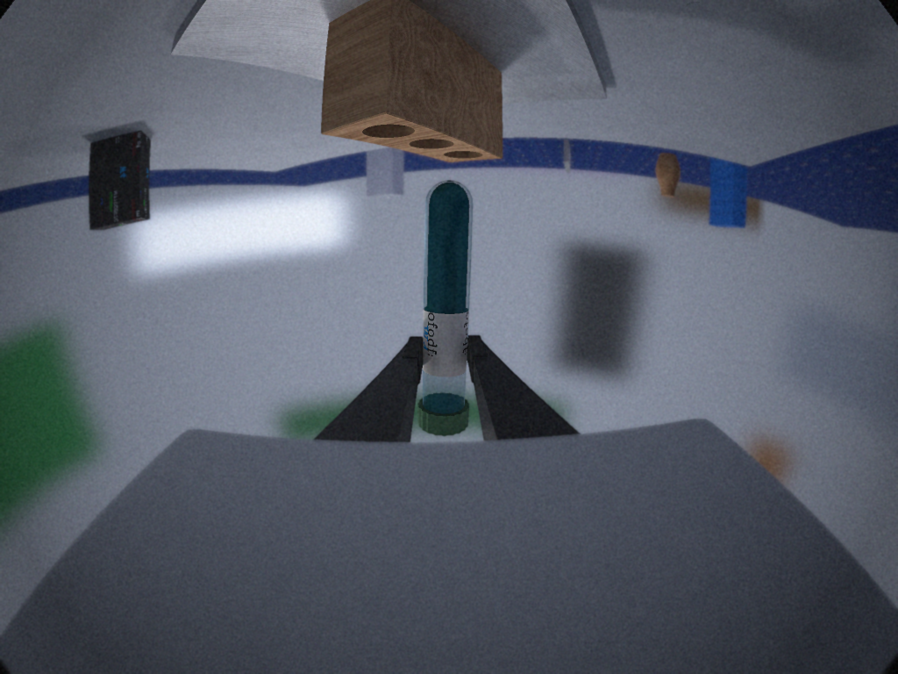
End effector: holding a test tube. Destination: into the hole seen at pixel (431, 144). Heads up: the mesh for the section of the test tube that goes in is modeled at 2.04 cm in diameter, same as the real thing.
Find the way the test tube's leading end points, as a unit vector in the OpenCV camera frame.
[0.03, -0.96, -0.28]

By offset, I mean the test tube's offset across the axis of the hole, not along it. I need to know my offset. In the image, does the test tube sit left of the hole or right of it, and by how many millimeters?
Right of it, 8.4 mm

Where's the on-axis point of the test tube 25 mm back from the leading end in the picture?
(448, 237)

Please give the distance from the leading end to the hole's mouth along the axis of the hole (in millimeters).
21.3 mm

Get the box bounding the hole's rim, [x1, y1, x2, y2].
[408, 138, 453, 148]

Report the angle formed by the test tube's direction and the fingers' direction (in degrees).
89°

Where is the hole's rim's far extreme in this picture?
(431, 148)

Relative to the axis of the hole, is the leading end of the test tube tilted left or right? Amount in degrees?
Right, 1°

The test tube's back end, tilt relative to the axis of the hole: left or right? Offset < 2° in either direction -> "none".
none

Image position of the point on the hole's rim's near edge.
(430, 138)

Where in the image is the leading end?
(449, 180)

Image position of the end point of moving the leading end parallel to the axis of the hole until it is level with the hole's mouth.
(450, 134)

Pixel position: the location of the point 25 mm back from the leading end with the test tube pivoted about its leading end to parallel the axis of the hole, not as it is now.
(449, 237)

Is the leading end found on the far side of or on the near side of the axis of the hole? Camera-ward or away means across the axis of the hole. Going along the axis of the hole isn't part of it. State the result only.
Near side

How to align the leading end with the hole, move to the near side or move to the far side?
Far side

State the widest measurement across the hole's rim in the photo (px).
45 px

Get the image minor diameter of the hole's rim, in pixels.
10 px

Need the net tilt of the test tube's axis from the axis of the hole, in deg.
3°
